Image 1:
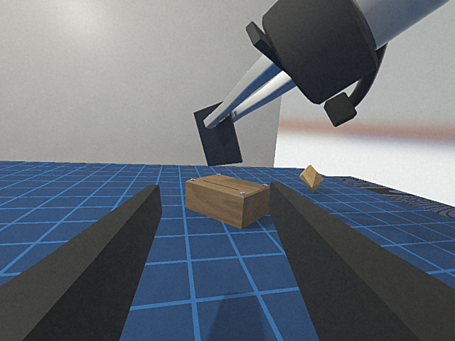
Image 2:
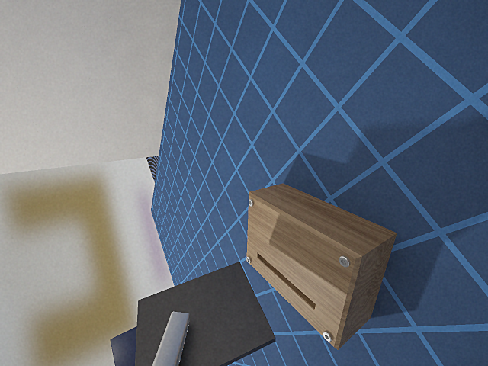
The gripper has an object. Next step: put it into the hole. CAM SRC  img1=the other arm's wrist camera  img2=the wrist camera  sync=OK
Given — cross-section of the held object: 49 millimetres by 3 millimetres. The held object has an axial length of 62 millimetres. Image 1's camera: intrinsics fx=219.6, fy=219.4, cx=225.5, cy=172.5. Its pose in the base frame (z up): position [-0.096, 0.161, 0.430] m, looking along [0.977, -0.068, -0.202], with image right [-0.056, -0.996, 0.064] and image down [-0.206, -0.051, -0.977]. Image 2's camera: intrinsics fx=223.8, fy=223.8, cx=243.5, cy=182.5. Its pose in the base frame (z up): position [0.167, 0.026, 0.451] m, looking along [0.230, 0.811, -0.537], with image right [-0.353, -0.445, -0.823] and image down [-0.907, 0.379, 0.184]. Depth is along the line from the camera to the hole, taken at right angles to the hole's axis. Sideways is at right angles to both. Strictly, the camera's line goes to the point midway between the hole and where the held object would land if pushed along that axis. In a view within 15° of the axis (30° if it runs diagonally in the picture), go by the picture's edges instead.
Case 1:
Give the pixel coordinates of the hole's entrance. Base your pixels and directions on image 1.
(220, 184)

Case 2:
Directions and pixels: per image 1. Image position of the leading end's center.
(224, 164)

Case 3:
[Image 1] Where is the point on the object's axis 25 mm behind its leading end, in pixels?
(218, 141)

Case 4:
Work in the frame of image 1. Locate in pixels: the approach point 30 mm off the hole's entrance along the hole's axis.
(221, 157)

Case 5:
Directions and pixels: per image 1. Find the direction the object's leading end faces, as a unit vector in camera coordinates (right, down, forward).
[0.25, 0.95, 0.19]

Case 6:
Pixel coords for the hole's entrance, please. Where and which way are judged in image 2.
(281, 277)

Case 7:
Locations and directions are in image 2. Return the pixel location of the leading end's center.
(254, 294)

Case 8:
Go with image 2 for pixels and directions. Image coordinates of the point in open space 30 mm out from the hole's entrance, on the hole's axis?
(241, 300)

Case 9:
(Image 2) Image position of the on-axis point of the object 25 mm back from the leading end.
(211, 313)

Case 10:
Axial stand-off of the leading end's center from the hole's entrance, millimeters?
23.0 mm

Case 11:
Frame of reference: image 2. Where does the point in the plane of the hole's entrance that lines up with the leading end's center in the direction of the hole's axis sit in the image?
(285, 277)

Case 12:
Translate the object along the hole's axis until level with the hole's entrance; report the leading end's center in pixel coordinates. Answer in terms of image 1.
(223, 185)

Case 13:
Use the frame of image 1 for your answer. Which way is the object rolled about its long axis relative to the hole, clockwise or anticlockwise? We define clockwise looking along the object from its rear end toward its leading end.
clockwise

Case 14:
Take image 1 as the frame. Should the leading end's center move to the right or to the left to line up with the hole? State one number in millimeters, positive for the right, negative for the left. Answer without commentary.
-3.0

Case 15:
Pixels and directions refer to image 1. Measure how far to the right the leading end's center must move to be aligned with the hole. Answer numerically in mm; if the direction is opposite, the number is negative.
-3.0

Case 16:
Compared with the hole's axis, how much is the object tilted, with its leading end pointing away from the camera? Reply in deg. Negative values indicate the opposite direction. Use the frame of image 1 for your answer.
-0.6

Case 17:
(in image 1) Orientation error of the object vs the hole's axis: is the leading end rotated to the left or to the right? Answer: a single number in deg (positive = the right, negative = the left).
+17.9

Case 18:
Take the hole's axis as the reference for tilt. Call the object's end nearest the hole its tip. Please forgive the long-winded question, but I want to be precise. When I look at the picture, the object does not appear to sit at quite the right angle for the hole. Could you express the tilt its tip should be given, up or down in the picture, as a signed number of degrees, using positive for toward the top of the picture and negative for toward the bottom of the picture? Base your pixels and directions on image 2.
+5.6°

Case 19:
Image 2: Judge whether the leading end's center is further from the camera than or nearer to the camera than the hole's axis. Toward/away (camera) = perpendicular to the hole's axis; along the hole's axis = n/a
nearer

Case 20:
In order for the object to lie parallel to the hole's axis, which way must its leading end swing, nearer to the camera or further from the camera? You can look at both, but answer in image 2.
further

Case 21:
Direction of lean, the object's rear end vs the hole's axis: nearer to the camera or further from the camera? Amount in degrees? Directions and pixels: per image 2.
17.0° further
